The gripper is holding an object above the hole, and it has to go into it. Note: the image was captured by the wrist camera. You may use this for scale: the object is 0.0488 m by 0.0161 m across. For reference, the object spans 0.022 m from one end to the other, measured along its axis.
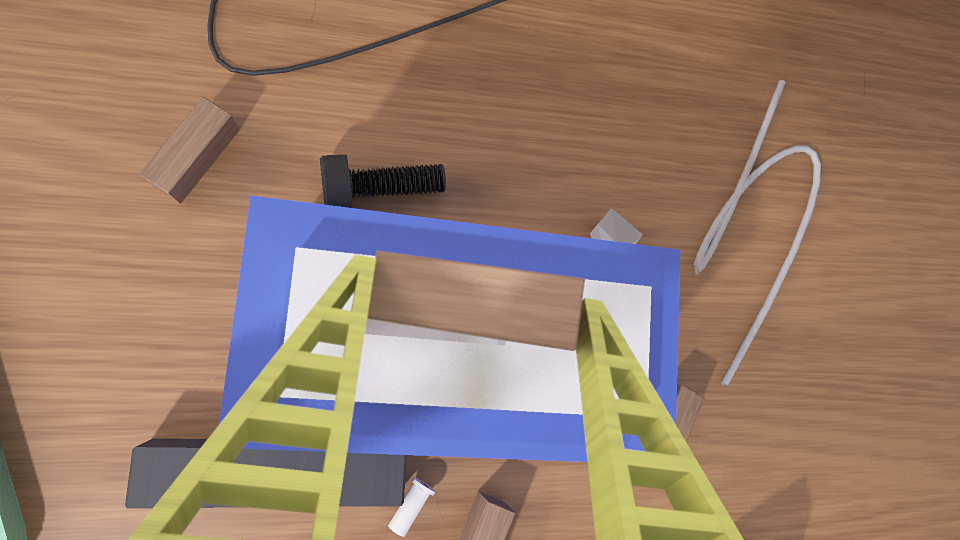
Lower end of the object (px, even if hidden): (484, 306)
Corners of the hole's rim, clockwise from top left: (366, 283), (508, 297), (505, 345), (360, 333)
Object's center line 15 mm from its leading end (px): (476, 301)
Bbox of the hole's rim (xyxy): [360, 283, 508, 345]
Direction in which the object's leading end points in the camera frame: [0.13, 0.14, 0.98]
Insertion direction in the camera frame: [-0.23, 0.13, 0.97]

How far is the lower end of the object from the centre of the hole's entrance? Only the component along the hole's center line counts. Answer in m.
Can't tell exactly when looking along the axis: roughly 0.0430 to 0.0640 m. A side view would help.
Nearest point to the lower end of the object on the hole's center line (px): (465, 305)
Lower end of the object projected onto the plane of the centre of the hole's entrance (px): (451, 316)

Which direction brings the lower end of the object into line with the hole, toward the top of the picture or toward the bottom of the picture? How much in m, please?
0.0003 m up

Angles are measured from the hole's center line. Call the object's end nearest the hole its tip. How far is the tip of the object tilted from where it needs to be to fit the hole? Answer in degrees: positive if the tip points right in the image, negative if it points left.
+20°

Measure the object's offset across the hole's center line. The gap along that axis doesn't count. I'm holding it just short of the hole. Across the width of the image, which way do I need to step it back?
To the left.

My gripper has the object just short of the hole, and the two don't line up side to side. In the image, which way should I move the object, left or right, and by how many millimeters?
Left, 4.9 mm

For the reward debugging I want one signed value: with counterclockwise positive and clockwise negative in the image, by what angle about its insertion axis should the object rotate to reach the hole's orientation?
4°

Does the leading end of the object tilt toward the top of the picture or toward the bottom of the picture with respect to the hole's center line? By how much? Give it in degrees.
1° down
